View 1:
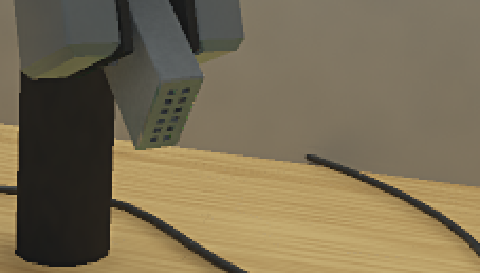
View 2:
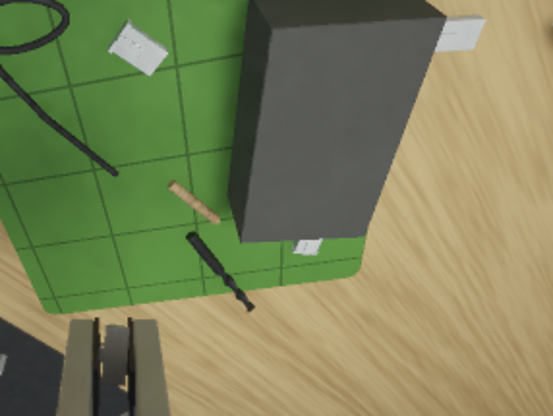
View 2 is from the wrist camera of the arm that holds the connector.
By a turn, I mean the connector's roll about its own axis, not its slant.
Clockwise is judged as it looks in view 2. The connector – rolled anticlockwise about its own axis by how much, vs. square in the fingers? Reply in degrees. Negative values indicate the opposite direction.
-4.8

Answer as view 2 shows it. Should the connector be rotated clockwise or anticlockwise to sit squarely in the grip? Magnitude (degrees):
4.8° anticlockwise

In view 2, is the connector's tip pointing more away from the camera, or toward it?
away

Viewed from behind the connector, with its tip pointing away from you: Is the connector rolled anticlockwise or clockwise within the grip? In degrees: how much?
4.8° clockwise

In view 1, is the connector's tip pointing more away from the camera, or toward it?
toward

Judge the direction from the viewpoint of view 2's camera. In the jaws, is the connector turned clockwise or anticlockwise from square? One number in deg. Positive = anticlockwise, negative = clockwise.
-4.8
